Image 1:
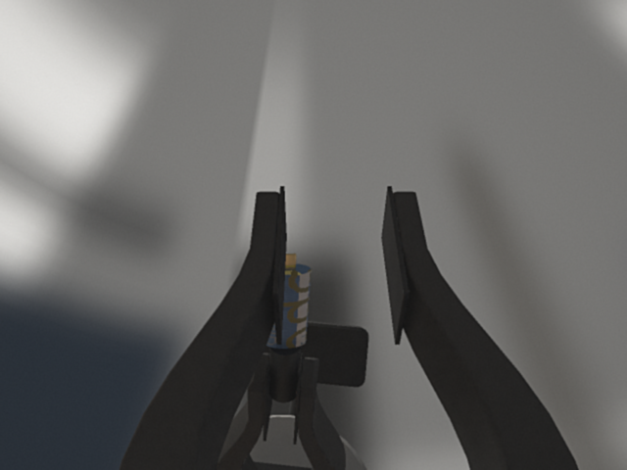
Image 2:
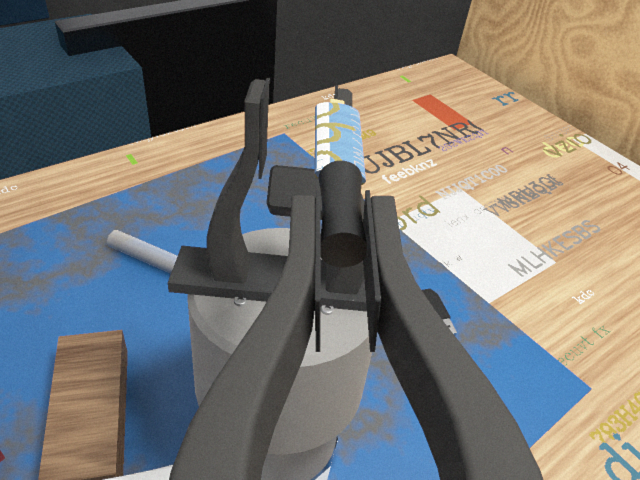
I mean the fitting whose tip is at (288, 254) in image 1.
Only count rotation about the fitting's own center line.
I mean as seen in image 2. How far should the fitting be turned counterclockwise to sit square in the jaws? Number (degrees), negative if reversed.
+11
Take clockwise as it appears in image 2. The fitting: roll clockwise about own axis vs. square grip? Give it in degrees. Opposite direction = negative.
+11
